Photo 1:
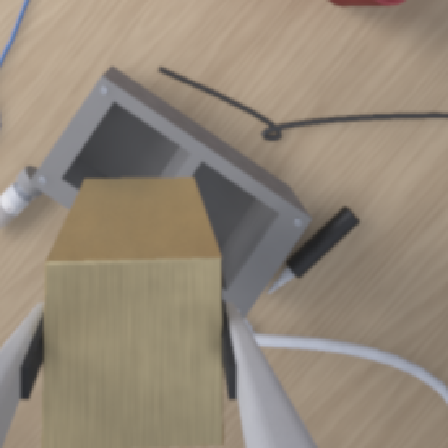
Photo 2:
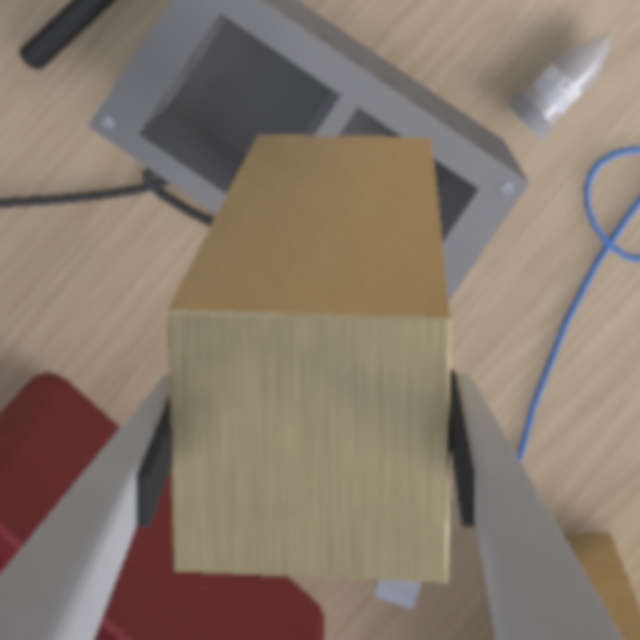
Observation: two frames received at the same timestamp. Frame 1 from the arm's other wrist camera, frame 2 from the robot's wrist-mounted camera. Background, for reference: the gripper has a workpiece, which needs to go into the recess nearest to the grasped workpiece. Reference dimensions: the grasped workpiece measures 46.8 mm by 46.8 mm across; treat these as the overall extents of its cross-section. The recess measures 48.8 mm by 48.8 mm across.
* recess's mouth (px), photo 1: (126, 166)
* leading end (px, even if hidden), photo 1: (139, 233)
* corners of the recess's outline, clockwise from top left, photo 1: (113, 100), (191, 153), (138, 231), (61, 178)
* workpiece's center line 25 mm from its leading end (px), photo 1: (138, 261)
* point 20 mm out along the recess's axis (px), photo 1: (122, 180)
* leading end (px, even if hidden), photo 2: (344, 218)
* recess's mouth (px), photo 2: (377, 208)
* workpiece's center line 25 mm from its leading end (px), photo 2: (336, 270)
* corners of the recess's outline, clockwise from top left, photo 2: (357, 106), (479, 189), (396, 310), (275, 227)
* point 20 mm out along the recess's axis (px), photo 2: (378, 235)
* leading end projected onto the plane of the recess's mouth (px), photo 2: (348, 164)
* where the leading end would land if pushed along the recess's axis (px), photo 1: (144, 194)
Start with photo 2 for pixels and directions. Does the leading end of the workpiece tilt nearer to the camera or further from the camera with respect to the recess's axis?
nearer
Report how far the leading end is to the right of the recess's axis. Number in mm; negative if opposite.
-9.8
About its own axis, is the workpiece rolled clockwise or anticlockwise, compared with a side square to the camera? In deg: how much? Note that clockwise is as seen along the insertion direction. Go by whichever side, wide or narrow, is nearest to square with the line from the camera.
9° anticlockwise
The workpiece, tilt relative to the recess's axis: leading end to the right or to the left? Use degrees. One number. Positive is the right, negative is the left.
+2
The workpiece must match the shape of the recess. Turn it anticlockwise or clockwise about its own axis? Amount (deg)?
34° clockwise
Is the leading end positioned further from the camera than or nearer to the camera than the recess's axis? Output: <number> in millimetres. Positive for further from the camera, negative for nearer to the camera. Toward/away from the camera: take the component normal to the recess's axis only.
-14.3
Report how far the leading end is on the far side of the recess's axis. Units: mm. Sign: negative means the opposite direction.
-14.3
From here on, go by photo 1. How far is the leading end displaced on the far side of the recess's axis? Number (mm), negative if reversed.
+12.5
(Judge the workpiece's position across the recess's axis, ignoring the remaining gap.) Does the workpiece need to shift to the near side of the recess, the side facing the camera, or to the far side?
near
